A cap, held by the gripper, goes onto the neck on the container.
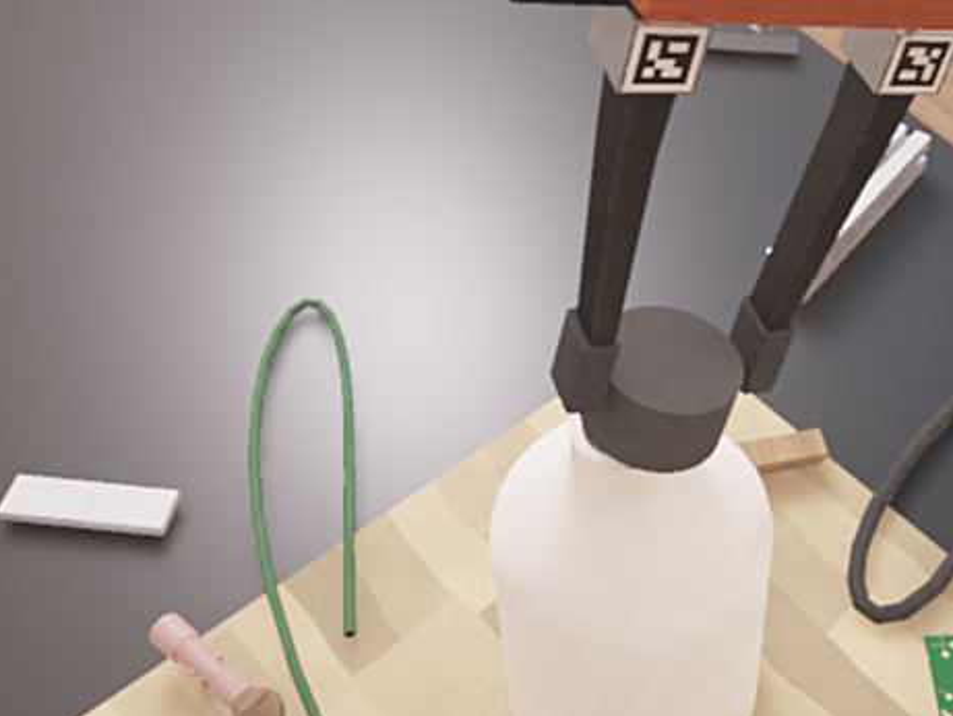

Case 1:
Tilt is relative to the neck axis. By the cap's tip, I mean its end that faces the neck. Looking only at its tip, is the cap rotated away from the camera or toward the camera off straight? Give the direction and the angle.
Toward the camera, 5°
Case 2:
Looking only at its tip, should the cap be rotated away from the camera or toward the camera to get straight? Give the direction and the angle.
Away from the camera, 5°
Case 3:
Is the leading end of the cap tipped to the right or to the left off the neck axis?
left
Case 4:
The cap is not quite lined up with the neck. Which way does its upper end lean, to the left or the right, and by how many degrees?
To the right, 13°
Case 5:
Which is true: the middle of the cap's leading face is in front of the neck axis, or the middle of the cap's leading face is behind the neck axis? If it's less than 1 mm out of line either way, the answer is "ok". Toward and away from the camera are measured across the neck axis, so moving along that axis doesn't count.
in front
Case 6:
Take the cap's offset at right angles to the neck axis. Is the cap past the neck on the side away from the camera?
No
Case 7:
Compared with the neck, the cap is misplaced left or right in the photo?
Right
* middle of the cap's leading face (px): (650, 417)
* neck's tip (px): (631, 420)
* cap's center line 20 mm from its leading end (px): (668, 363)
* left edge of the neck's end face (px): (571, 421)
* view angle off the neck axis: 38°
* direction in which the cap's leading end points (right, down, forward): [-0.28, 0.78, 0.56]
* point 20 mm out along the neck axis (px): (631, 371)
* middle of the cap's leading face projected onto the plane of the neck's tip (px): (650, 434)
